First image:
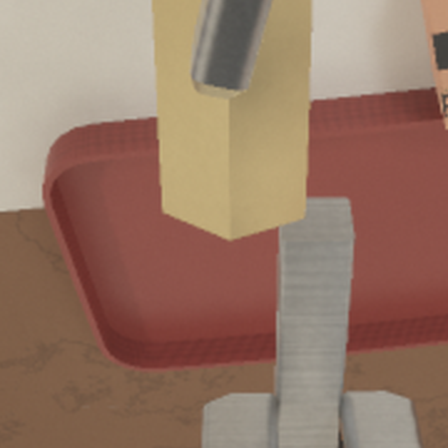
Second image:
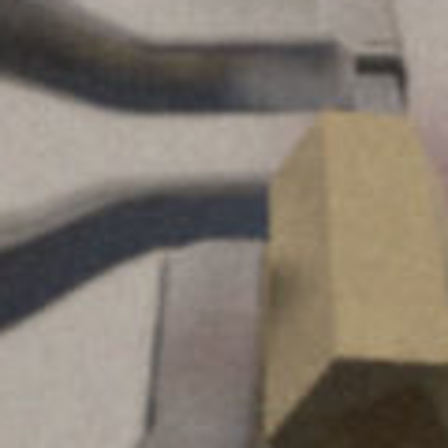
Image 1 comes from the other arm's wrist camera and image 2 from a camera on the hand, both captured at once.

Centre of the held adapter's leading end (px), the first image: [236, 194]
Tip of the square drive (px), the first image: [316, 218]
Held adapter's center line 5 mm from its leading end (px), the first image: [236, 144]
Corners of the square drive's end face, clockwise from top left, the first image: [279, 198], [349, 197], [355, 240], [281, 241]
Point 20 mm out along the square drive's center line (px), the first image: [324, 12]
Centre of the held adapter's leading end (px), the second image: [359, 182]
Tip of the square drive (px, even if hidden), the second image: [382, 240]
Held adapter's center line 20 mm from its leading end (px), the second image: [372, 304]
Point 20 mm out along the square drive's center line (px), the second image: [397, 363]
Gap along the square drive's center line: 0.43 cm
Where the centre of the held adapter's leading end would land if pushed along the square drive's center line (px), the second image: [356, 161]
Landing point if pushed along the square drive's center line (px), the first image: [237, 234]
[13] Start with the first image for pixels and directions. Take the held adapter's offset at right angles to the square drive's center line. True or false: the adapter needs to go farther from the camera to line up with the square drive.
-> True
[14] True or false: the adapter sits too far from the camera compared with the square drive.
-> False
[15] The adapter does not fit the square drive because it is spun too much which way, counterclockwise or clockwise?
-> counterclockwise
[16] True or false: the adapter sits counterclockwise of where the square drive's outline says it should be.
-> True.
